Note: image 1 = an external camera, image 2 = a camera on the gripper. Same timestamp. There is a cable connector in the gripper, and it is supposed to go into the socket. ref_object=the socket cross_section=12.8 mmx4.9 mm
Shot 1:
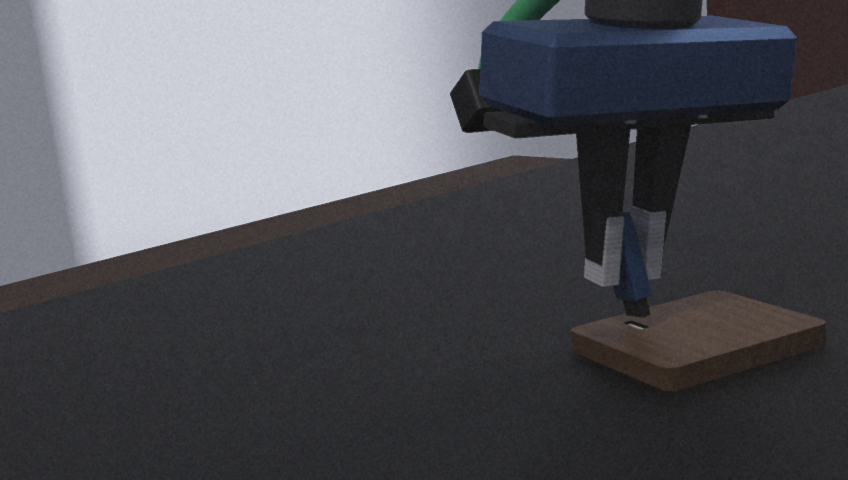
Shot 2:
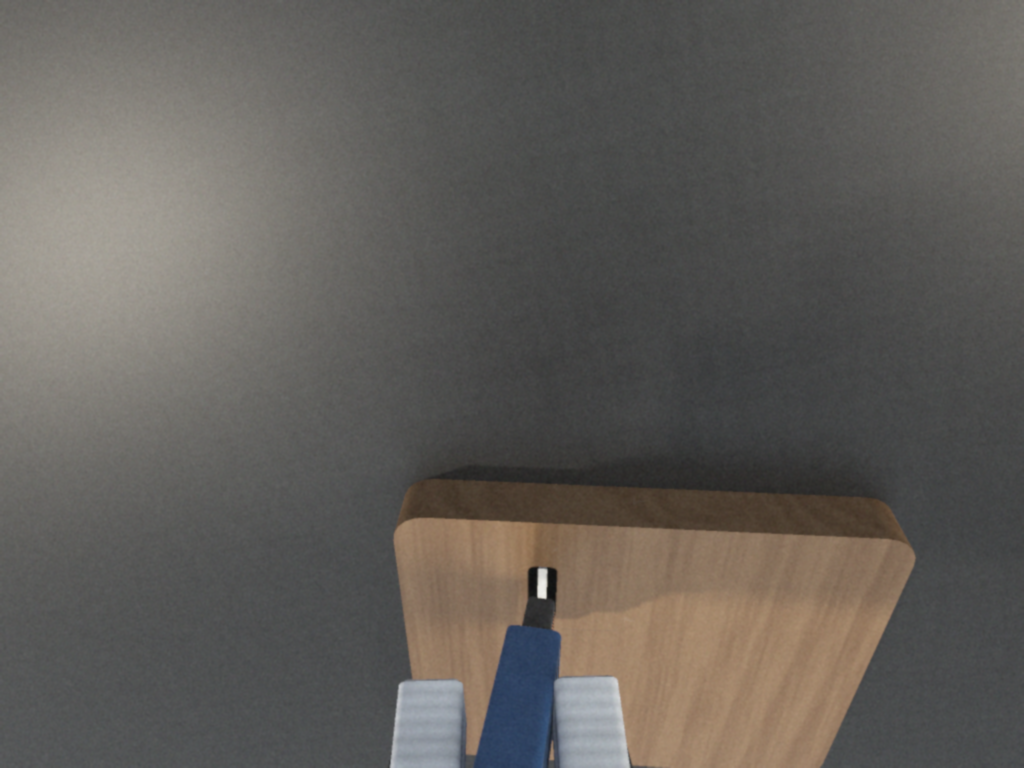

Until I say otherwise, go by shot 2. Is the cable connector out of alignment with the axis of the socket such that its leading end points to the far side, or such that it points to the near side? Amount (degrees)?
far side, 8.0°
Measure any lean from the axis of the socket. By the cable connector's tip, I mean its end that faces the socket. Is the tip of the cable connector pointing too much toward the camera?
No
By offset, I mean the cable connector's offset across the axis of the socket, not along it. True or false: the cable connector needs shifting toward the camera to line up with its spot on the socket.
True
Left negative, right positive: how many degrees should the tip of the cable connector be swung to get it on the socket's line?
-6.2°
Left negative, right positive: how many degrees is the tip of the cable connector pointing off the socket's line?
6.2°
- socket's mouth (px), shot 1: (636, 324)
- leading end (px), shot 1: (638, 315)
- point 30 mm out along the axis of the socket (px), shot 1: (631, 255)
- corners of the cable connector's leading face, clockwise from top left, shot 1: (625, 315), (633, 312), (651, 314), (642, 318)
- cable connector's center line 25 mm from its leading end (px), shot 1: (624, 257)
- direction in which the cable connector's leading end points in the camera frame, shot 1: [0.26, 0.96, 0.14]
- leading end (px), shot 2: (540, 625)
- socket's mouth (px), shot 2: (542, 593)
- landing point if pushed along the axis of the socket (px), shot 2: (541, 602)
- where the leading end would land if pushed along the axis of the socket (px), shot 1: (639, 326)
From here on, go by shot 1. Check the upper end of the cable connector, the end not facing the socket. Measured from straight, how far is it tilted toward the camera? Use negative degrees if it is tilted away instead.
-2.9°
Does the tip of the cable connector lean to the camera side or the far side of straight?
It leans to the camera side, by 2.9°.
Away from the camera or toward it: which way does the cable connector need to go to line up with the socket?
away
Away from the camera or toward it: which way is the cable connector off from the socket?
toward
